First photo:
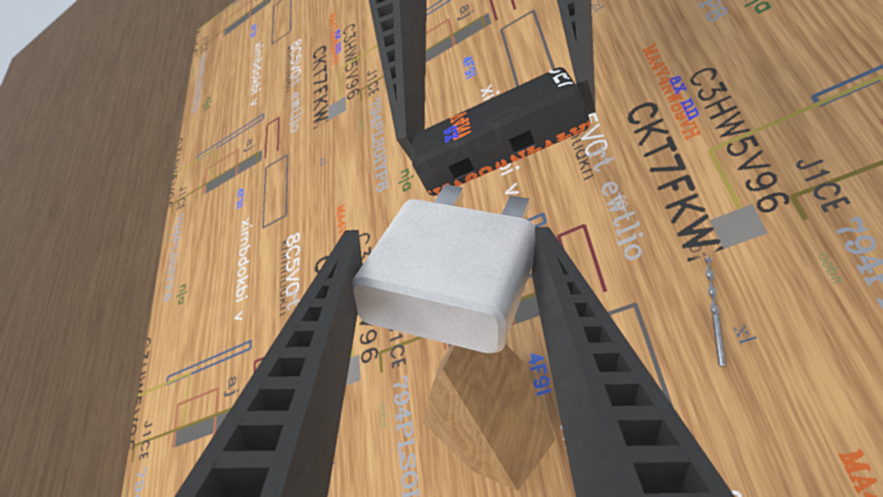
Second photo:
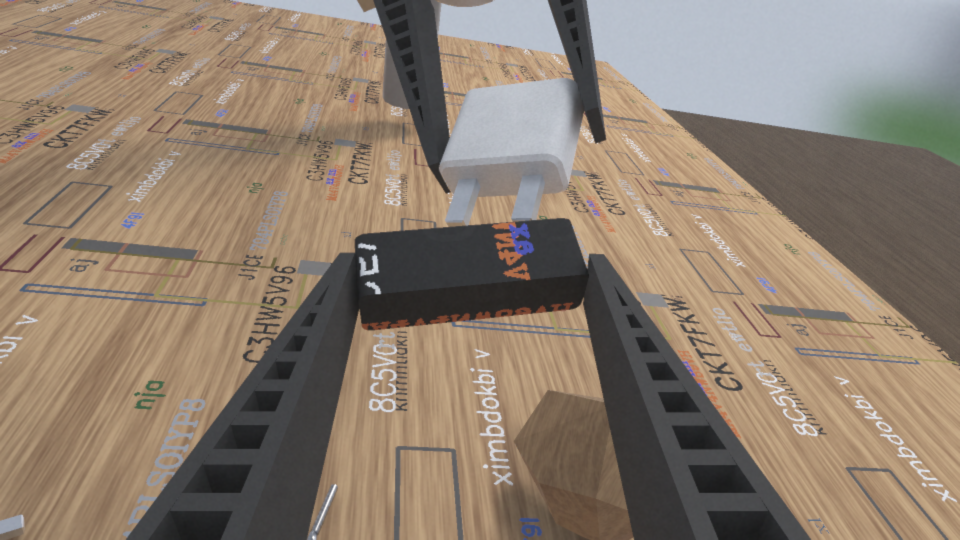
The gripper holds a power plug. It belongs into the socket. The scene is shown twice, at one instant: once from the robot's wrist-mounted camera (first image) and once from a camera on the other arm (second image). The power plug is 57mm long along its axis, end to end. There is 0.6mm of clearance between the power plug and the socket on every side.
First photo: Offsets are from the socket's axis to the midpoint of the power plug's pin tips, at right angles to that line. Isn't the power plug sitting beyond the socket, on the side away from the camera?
Yes
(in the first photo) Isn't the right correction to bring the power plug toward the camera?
Yes
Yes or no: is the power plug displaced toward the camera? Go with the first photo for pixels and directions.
No
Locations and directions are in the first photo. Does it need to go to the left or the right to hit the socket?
right
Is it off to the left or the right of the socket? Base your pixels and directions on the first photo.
left
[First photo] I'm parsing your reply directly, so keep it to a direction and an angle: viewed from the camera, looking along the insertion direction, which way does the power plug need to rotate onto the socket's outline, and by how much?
counterclockwise 23.4°
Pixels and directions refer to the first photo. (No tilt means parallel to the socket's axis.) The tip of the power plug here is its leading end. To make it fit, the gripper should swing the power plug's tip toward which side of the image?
Left
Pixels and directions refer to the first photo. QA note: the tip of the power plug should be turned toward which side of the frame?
Left
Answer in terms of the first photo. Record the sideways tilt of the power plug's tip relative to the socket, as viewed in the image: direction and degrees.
Right, 23.4°
